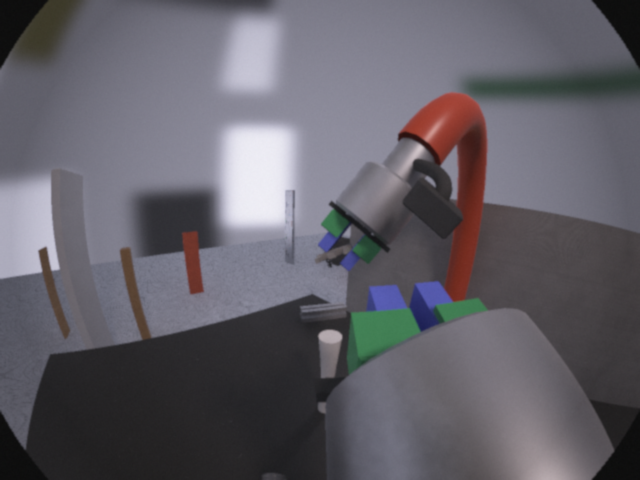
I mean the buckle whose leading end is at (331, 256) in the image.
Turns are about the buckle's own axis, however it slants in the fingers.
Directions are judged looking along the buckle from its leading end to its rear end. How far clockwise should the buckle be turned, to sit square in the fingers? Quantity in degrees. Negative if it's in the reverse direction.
-31
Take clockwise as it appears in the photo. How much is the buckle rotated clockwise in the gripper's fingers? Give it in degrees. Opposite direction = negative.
31
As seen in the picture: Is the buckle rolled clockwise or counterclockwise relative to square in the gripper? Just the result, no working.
Clockwise
